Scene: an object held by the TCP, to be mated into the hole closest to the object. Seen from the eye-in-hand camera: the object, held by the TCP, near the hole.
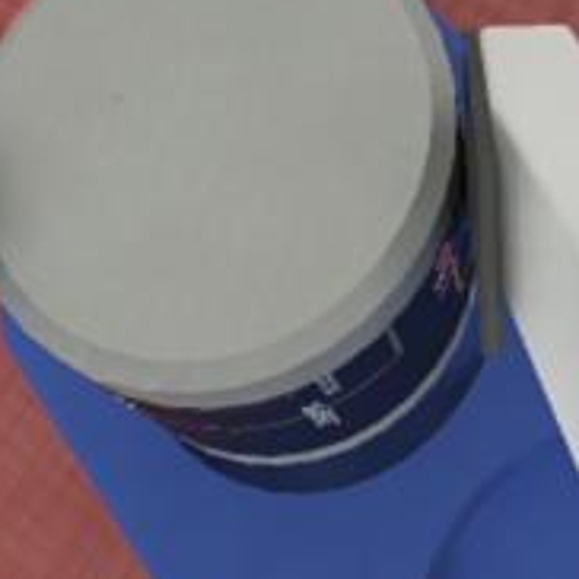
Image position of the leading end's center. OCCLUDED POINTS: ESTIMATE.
[290, 254]

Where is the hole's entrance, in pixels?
[311, 274]

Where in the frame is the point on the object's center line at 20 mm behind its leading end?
[259, 205]

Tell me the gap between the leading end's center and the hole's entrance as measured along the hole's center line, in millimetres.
7

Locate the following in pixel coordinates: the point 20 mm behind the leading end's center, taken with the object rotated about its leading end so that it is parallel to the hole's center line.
[228, 209]

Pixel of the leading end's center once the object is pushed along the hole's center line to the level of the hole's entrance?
[309, 268]

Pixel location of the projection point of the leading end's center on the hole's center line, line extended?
[292, 260]

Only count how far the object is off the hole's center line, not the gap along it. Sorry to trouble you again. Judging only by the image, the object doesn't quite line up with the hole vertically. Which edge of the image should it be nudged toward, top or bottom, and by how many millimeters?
Bottom, 1 mm

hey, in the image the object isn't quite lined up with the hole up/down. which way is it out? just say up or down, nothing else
up

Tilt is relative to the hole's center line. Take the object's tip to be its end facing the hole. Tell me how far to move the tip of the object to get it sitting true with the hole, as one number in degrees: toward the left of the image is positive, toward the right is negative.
-9°

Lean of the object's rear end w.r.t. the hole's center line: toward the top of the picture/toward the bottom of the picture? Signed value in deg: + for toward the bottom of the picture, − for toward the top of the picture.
-1

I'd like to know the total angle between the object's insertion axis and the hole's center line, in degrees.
9
